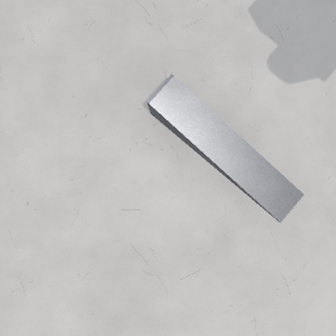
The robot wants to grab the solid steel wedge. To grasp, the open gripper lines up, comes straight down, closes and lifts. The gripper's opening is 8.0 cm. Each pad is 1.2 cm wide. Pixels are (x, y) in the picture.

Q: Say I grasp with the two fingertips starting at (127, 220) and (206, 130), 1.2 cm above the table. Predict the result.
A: A finger hits the solid steel wedge on the way in.
